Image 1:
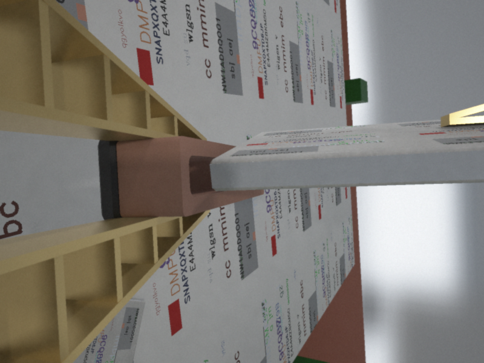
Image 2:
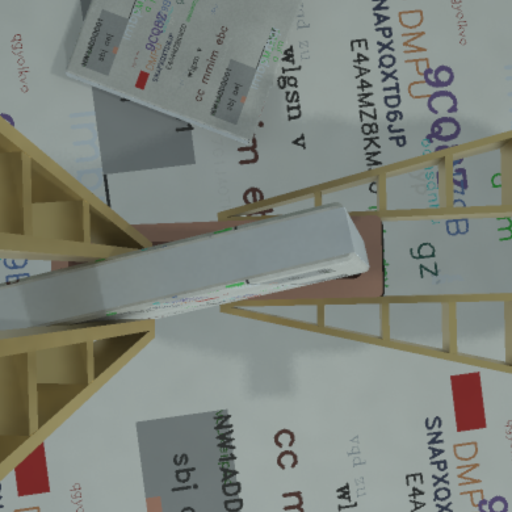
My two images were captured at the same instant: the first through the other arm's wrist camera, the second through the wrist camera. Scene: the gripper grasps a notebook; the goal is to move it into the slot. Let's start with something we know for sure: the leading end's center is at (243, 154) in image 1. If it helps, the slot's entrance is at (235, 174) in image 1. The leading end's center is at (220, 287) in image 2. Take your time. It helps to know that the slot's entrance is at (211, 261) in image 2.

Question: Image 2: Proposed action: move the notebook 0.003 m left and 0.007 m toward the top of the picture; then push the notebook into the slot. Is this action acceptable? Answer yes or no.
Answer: No. Tilt the notebook's tail end 3° right, pivoting on its leading end. Twist it 11° clockwise, as seen from its tail end. Then make that move, and guide it straight in.

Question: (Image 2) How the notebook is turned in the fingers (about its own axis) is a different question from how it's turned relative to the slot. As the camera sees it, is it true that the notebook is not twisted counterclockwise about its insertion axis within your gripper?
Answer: No

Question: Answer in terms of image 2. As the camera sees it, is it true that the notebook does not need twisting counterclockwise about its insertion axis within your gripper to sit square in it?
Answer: Yes
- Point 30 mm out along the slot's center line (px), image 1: (318, 170)
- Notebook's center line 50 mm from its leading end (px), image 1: (395, 145)
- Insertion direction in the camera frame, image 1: [-0.96, 0.04, 0.29]
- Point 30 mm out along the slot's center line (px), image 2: (189, 257)
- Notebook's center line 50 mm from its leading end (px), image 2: (166, 288)
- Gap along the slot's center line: 0.004 m
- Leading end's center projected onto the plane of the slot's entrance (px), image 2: (223, 287)
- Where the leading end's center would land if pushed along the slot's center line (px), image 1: (231, 154)

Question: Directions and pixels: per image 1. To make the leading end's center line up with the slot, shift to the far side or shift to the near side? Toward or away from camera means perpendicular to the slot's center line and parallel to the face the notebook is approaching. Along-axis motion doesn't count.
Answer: Far side

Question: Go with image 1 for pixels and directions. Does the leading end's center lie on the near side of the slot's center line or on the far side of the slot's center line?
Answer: Near side
